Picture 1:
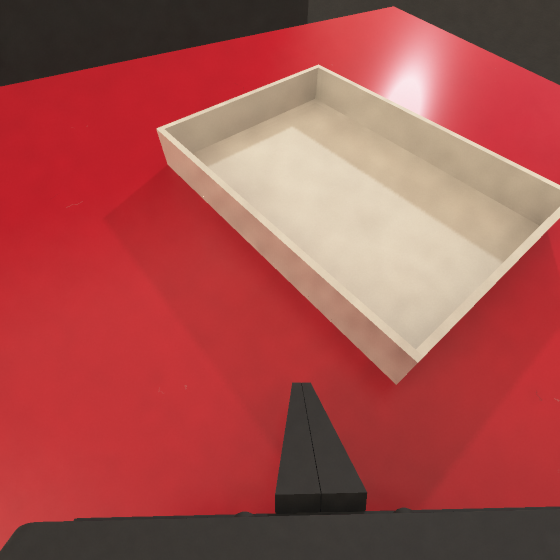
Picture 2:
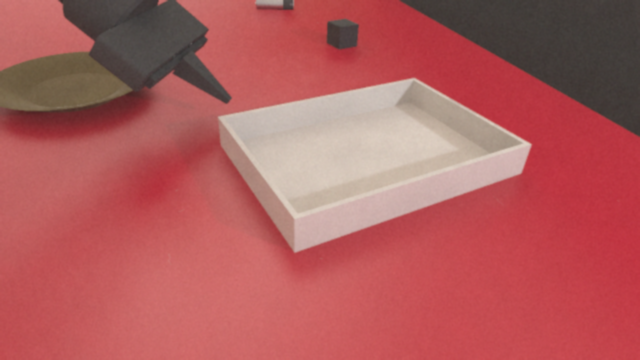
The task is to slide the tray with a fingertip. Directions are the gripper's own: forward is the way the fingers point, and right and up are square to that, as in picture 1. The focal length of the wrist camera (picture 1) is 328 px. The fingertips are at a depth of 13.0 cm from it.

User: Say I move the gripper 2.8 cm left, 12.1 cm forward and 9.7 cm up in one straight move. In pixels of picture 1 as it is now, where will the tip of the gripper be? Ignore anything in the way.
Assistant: [245, 152]

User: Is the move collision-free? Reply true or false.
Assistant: false

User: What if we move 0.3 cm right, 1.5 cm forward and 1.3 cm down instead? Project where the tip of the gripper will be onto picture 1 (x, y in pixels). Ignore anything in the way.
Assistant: [304, 392]

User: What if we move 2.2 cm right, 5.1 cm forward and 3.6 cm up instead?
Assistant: [336, 265]
